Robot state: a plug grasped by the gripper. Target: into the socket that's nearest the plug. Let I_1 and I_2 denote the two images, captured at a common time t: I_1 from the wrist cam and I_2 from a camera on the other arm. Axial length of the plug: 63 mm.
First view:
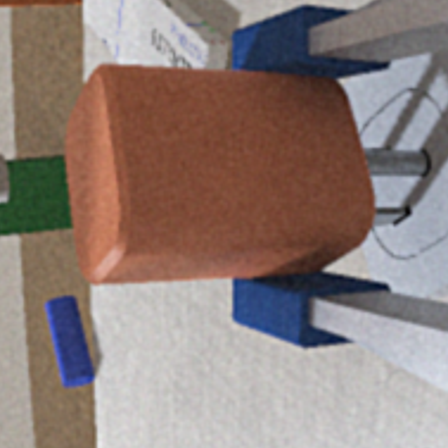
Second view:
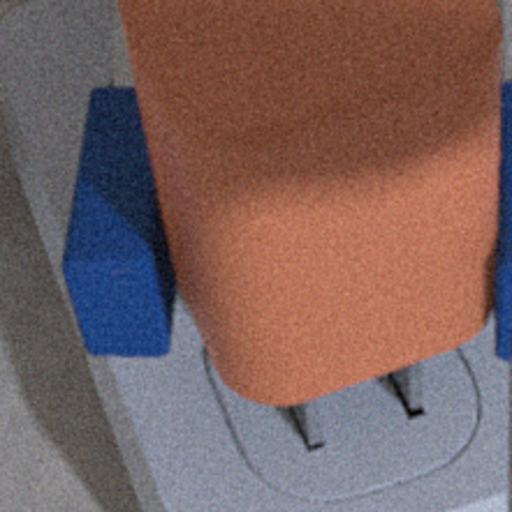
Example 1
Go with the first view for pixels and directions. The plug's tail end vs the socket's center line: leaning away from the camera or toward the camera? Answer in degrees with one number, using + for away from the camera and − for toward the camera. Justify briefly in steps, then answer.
If it were straight, the plug would be seen about 51° from end-on
It's seen about 51° from end-on
Its tail end leans 51 - 51 = 0°
Answer: 0
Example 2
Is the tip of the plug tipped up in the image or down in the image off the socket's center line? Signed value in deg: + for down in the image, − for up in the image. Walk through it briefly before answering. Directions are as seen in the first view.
Tip at x=403, y=176
50 mm back along its center line: x=165, y=176
If it were straight, that would be at x=166, y=202
The difference has a component of 26.0 px up in the image
At about 6.04 px/mm, that's 26.0 / 6.04 = 4.3 mm
Its tail end leans asin(4.3 / 50) = 5° that way, so its tip points down in the image
Answer: +5
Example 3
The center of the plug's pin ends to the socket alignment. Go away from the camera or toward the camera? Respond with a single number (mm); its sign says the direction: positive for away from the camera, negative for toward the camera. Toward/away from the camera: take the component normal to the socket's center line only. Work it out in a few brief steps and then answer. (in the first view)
The first view: tip at x=403, y=176, socket at x=405, y=175
The second view: tip at x=340, y=372, socket at x=339, y=374
Let g be the gap along the axis, d the offset away from the first view's camera, and s the offset downward in the first view
s ≈ 0.0 mm
In the first view it looks 0.5 mm out along the axis: 0.78 g + 0.63 d = 0.5
In the second view it looks 0.2 mm out along the axis: 0.53 g - 0.84 d + 0.07 s = 0.2
Solving: g = 0.6 mm, d = 0.1 mm
Answer: -0.1
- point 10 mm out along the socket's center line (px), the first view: x=365, y=180
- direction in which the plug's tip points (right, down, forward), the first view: [0.94, 0.00, 0.35]
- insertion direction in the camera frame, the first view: [0.93, -0.09, 0.35]
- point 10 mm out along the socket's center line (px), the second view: x=342, y=328
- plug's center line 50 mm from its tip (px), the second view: x=314, y=96
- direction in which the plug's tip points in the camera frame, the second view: [0.12, 0.61, 0.78]
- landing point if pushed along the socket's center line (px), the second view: x=340, y=375
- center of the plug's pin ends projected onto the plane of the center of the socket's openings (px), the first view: x=405, y=175
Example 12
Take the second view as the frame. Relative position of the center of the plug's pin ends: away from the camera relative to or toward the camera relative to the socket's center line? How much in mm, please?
toward, 0.1 mm
